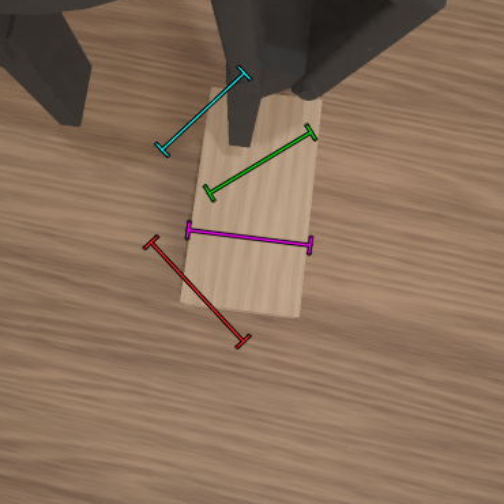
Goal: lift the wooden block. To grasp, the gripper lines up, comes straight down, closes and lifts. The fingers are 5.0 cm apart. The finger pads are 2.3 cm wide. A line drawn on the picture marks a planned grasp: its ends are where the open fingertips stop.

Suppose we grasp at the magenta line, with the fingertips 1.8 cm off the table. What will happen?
It's held firmly, and lifts cleanly.
